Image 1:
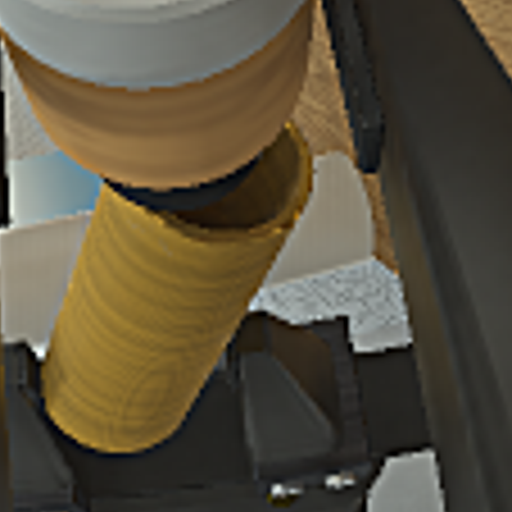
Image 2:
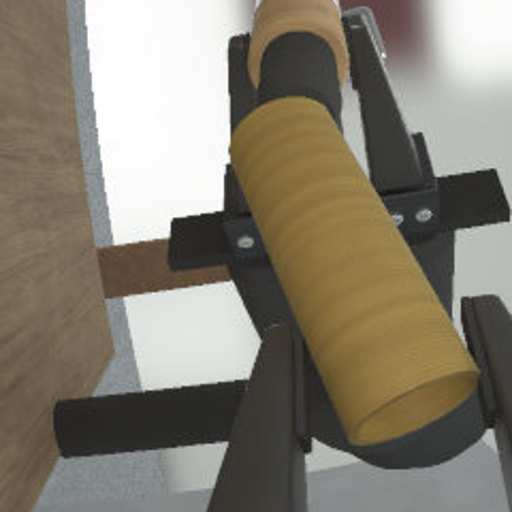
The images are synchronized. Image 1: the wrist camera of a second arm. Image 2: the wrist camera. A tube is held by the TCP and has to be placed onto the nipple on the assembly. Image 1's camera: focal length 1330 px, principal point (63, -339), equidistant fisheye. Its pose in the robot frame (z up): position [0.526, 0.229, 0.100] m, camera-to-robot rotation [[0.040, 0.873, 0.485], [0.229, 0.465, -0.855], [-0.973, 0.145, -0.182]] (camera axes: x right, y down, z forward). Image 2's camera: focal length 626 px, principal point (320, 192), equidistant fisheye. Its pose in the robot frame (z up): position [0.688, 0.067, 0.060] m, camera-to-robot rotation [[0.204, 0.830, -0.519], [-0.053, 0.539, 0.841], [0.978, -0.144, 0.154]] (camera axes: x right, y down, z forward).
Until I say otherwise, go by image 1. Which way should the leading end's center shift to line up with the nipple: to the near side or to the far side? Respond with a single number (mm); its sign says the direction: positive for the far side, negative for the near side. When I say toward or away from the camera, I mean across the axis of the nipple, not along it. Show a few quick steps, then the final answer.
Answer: Leading end at (217, 157), nipple at (177, 140)
Gap along the axis ≈ 5.4 mm
Pushed straight on, it lands at (216, 140)
Its miss has a component of 4.3 px to the near side
Scale that way ≈ 10.56 px/mm
Offset = 4.3 / 10.56 = 0.4 mm
Answer: 0.4

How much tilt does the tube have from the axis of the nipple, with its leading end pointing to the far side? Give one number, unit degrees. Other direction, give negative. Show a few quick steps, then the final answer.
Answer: Leading end at (217, 157)
50 mm back along its center line: (118, 376)
If it were straight, that would be at (222, 264)
The difference has a component of 107.7 px to the near side
At about 7.69 px/mm, that's 107.7 / 7.69 = 14.0 mm
Its rear end leans asin(14.0 / 50) = 16° that way, so its leading end points to the far side
Answer: 16

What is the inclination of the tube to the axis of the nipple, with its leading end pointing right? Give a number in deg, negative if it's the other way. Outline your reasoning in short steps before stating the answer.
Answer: Leading end at (217, 157)
50 mm back along its center line: (118, 376)
If it were straight, that would be at (222, 264)
The difference has a component of 110.9 px left
At about 8.05 px/mm, that's 110.9 / 8.05 = 13.8 mm
Its rear end leans asin(13.8 / 50) = 16° that way, so its leading end points right
Answer: 16
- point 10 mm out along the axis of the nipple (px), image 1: (181, 170)
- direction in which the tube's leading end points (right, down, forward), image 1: [0.15, -0.81, -0.57]
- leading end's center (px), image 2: (281, 139)
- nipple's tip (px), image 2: (300, 117)
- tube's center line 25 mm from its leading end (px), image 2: (336, 250)
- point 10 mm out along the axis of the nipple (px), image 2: (300, 147)
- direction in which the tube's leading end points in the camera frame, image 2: [-0.37, -0.71, 0.60]
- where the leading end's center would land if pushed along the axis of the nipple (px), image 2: (281, 123)
